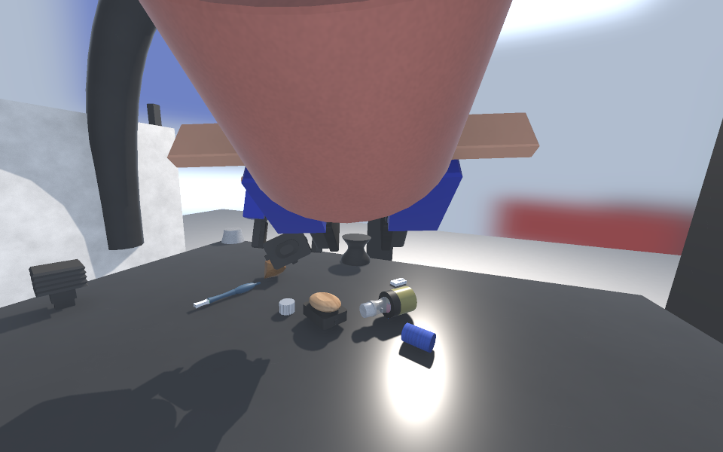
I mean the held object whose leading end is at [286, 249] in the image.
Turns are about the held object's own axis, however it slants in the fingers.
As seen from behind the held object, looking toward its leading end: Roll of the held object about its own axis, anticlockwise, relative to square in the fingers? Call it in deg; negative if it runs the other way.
-30.9
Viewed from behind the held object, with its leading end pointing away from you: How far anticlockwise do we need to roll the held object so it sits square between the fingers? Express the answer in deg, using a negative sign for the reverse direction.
30.9
